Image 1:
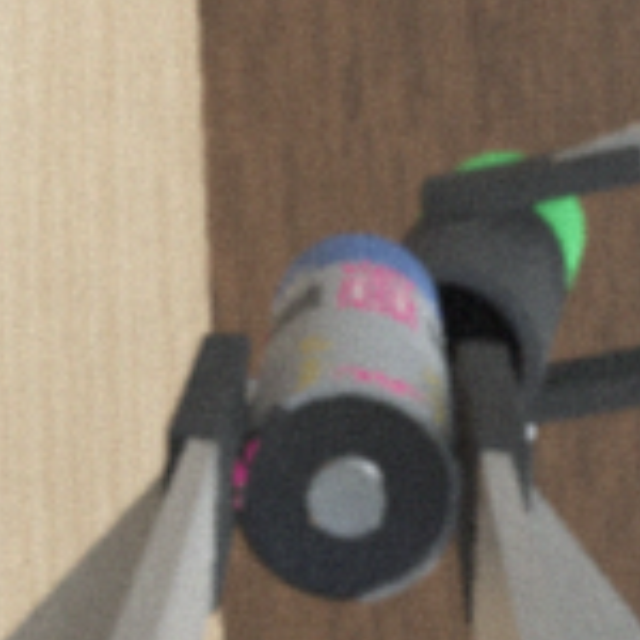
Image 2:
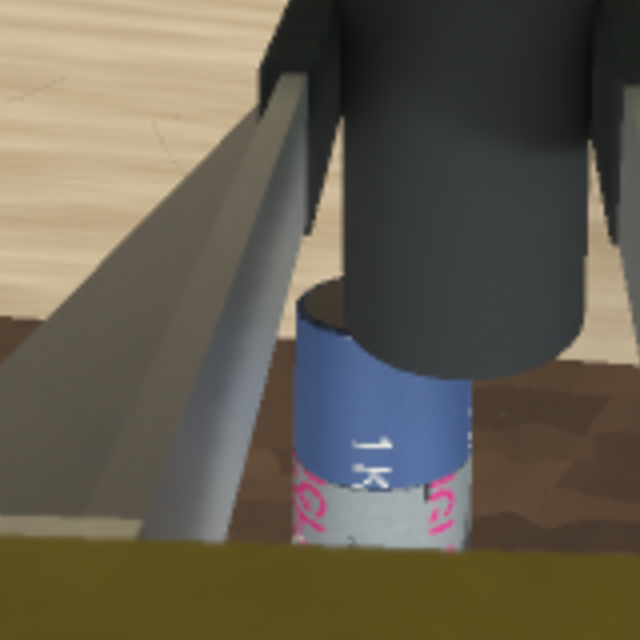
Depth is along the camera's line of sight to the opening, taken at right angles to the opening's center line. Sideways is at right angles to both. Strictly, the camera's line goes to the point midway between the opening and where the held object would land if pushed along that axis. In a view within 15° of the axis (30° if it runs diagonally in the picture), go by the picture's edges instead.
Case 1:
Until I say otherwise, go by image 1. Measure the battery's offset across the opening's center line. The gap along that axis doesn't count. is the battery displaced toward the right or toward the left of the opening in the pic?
toward the left

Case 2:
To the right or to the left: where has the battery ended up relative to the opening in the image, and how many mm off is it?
To the left, 13 mm

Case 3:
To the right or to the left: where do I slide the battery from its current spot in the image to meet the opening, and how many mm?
To the right, 13 mm

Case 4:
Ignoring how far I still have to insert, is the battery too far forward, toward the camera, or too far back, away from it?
It's too far forward.

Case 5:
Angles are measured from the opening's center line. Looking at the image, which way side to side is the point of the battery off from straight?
Left

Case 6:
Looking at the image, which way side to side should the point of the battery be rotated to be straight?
Right

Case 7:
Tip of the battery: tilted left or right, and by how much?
Left by 8°

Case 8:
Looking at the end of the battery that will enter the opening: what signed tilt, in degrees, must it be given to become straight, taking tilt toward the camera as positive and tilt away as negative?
7°

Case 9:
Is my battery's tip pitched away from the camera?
Yes.
